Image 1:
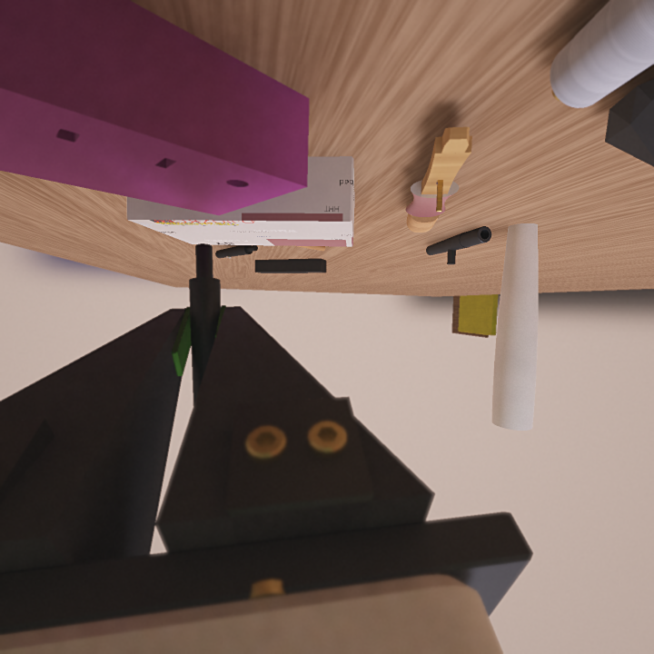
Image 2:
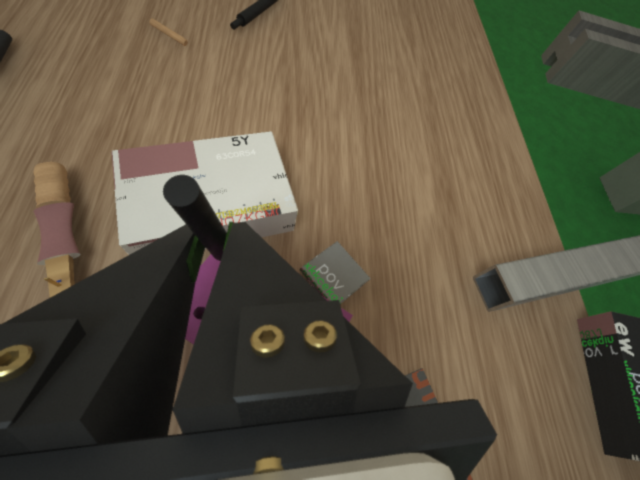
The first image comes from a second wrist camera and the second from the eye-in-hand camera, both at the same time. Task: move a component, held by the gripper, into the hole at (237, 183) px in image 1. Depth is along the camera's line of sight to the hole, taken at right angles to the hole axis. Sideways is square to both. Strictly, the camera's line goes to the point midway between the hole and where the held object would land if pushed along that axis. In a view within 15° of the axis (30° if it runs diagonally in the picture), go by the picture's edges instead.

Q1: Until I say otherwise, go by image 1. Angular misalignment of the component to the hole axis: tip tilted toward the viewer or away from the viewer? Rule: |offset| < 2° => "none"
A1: Away
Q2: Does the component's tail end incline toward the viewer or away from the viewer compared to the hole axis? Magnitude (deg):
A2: Toward, 9.5°
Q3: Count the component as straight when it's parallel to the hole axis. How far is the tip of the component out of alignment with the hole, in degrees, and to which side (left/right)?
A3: 2.2 degrees, left
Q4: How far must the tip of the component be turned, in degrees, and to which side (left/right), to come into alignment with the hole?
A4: 2.2 degrees, right
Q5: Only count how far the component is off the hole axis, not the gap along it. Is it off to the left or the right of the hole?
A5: left
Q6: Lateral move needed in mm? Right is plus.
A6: 8 mm
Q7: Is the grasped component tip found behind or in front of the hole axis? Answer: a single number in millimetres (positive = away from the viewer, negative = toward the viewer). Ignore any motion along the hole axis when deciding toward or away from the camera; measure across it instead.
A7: +20
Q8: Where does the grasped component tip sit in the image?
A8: [203, 246]
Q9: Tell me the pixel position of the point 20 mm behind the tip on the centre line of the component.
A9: [205, 316]
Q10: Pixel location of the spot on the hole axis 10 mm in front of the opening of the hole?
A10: [236, 227]
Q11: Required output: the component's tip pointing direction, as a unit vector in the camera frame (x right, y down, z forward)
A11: [-0.06, -0.99, 0.09]
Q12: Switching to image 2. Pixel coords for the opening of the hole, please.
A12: [200, 312]
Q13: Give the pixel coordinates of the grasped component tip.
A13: [227, 256]
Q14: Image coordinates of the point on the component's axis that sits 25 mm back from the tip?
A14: [214, 237]
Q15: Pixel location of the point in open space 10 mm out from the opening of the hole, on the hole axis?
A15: [195, 306]
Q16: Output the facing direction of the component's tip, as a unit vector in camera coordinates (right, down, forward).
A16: [-0.12, 0.28, 0.95]
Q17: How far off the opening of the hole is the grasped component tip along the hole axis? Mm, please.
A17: 12 mm
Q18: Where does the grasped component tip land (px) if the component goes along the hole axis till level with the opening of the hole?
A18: [230, 267]
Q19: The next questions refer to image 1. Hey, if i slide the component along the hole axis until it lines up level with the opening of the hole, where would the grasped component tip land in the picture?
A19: [204, 202]
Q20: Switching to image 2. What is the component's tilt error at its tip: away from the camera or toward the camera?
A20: The tip is off by 6.9° away from the camera.
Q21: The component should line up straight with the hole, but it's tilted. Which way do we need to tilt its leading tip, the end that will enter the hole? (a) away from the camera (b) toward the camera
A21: b
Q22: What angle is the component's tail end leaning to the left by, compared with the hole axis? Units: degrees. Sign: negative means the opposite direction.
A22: +6.9
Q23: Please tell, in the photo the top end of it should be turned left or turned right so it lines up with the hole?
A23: right
